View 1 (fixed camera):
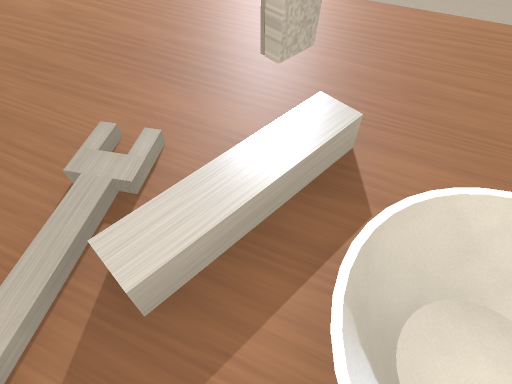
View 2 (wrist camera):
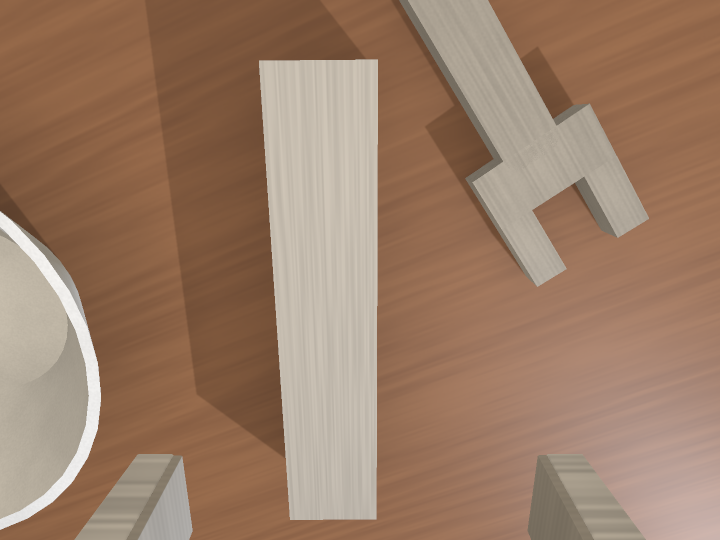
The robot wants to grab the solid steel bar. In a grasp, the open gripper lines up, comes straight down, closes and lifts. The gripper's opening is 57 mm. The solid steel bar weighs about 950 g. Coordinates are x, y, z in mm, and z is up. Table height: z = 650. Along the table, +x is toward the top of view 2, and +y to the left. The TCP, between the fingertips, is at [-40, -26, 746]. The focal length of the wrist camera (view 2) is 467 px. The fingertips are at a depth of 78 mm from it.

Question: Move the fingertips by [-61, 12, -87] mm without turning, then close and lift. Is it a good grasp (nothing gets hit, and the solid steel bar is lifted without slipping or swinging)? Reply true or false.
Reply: false
